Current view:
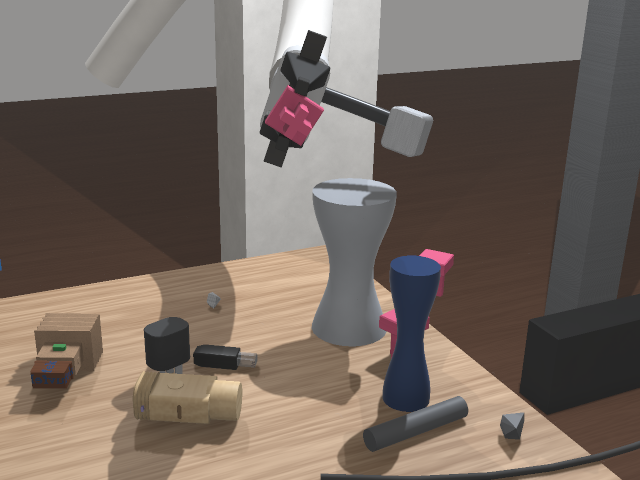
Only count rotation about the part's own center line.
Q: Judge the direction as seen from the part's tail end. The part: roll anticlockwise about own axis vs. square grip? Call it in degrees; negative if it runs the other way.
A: 14
